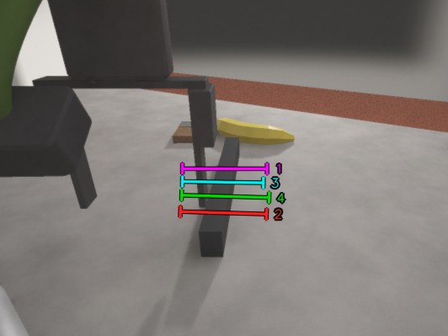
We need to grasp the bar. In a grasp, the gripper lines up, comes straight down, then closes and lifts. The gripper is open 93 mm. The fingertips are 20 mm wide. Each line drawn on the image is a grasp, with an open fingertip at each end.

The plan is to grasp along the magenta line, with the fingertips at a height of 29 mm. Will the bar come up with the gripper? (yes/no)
no
